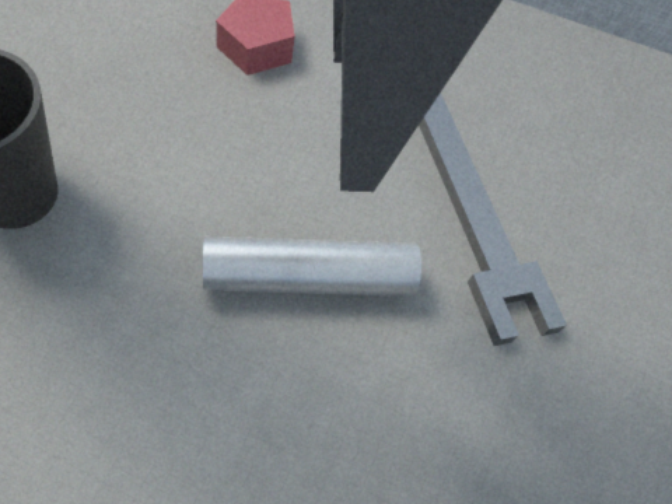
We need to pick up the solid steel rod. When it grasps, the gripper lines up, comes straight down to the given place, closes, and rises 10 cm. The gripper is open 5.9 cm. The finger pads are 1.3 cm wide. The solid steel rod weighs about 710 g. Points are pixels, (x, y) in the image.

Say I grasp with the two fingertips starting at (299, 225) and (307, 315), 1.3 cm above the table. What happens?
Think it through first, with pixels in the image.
Way in: clear.
The fingers overlap it by 1.8 cm from their tips.
Width at the pads: 3.1 cm
Once gripped, the pads press on it head-on.
Weight: about 710 g
Center of mass: (309, 266), 0.3 cm horizontally from the middle of where it's gripped
The pads can hold that.
Answer: It's held firmly, and lifts cleanly.
